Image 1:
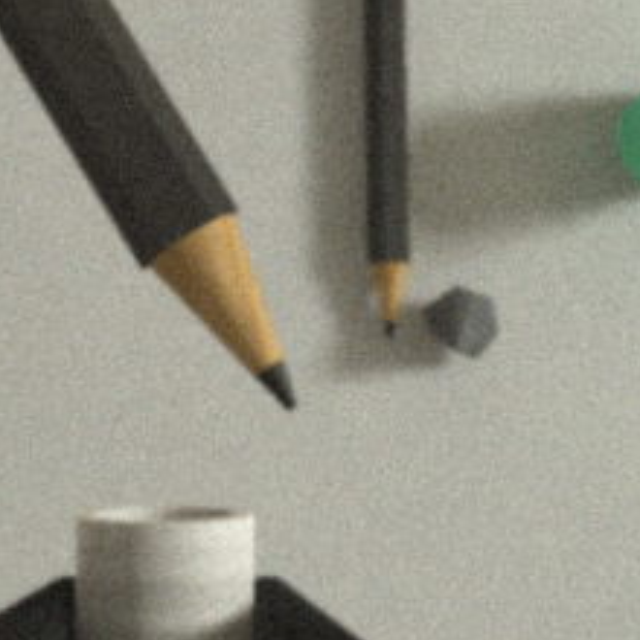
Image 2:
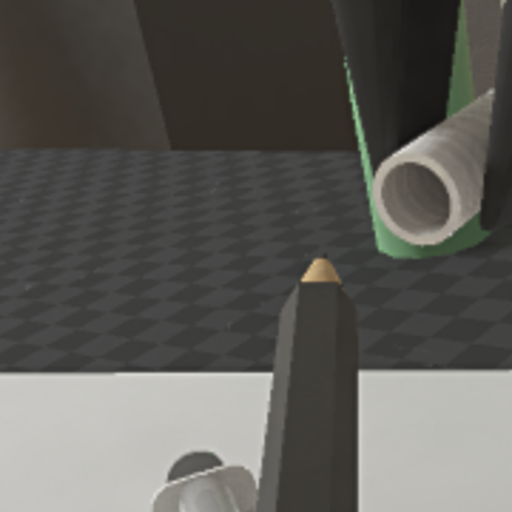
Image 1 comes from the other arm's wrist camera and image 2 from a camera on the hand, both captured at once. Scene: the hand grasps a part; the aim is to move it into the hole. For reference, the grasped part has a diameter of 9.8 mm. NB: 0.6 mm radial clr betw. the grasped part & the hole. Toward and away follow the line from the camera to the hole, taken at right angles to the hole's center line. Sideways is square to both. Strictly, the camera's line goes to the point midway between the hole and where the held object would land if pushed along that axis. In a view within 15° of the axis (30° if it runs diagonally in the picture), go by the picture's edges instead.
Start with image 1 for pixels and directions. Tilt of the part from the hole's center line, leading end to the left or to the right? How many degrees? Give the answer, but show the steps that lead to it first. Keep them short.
Leading end at (293, 409)
30 mm back along its center line: (111, 109)
If it were straight, that would be at (289, 60)
The difference has a component of 178.9 px to the left
At about 11.6 px/mm, that's 178.9 / 11.6 = 15.4 mm
Its back end leans asin(15.4 / 30) = 31° that way, so its leading end points to the right
So: Right, 31°
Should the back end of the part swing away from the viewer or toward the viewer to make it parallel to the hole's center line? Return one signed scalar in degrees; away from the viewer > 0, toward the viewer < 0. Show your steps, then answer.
If it were straight, the part would be seen about 89° from end-on
It's seen about 87° from end-on
Its back end leans 89 - 87 = 2° toward the viewer, so its leading end points away from the viewer
So: 2
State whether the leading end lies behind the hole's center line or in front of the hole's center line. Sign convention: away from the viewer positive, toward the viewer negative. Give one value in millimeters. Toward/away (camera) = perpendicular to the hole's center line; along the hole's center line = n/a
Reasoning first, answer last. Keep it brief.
Image 1: leading end at (293, 409), hole at (164, 513)
Image 2: leading end at (322, 255), hole at (415, 199)
Let g be the gap along the axis, d the offset away from image 1's camera, and s the offset to the right in image 1
s ≈ 10.4 mm
In image 1 it looks 8.6 mm out along the axis: 0.99 g + 0.1 d - 0.01 s = 8.6
In image 2 it looks -1.6 mm across the axis (down is positive): 0.74 d - 0.68 s = -1.6
Solving: g = 8.0 mm, d = 7.4 mm
So: 7.4
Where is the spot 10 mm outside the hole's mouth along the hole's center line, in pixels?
(164, 384)
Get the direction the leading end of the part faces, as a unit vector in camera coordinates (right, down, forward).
[0.52, 0.85, -0.05]
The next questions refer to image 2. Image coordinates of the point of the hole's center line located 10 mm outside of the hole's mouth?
(379, 226)
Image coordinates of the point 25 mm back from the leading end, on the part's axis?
(317, 343)
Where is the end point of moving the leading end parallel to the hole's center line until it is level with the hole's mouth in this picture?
(352, 233)
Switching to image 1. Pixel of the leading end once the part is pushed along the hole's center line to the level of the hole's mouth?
(294, 504)
